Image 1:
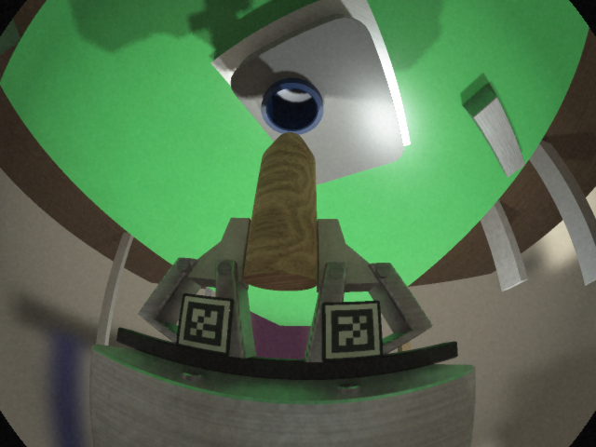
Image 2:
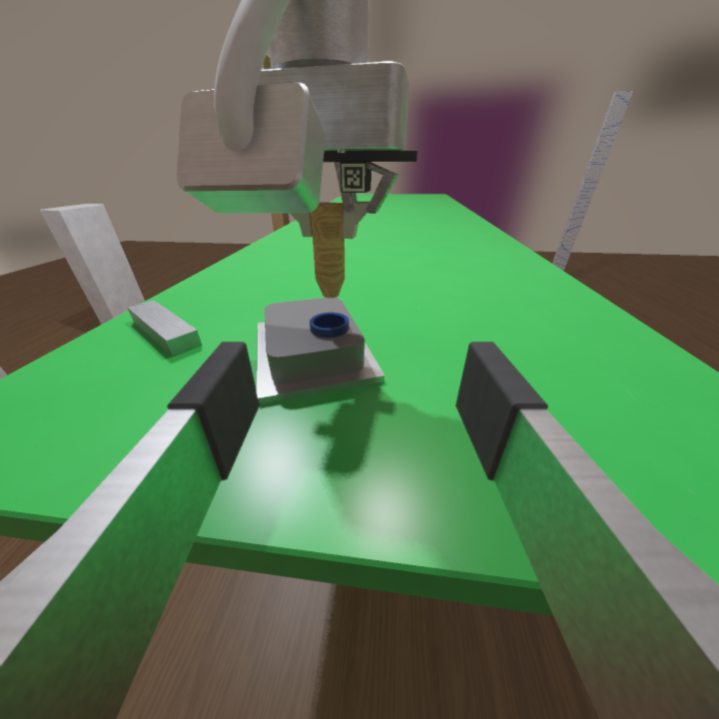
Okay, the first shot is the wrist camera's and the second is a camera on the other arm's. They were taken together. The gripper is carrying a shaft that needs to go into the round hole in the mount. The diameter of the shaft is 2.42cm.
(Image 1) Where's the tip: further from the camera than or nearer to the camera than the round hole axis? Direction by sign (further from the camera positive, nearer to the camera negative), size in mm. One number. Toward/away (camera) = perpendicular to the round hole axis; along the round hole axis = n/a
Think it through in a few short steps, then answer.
Image 1: tip at (290, 142), round hole at (292, 110)
Image 2: tip at (330, 295), round hole at (329, 320)
Let g be the gap along the axis, d the offset away from image 1's camera, and s the offset to the right in image 1
s ≈ 0.4 mm
In image 1 it looks 16.0 mm out along the axis: 0.49 g + 0.87 d = 16.0
In image 2 it looks 20.7 mm out along the axis: 0.9 g + 0.4 d + 0.18 s = 20.7
Solving: g = 19.7 mm, d = 7.3 mm
=> +7.3
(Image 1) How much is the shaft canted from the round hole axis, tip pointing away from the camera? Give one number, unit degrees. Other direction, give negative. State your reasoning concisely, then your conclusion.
If it were straight, the shaft would be seen about 38° from end-on
It's seen about 39° from end-on
Its tail end leans 39 - 38 = 1° further from the camera, so its tip points nearer to the camera
=> -1
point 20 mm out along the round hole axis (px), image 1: (290, 131)
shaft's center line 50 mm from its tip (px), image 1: (283, 234)
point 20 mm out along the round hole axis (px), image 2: (327, 298)
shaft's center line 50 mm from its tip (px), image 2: (328, 230)
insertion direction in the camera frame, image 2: [0.00, 0.84, 0.55]
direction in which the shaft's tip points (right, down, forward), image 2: [-0.01, 0.85, 0.53]
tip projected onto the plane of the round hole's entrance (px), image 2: (332, 316)
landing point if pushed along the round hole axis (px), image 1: (291, 121)
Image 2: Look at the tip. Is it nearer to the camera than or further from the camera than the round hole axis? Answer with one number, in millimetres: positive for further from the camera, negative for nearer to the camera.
+6.8
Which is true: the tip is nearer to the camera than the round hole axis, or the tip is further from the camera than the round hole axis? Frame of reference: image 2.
further
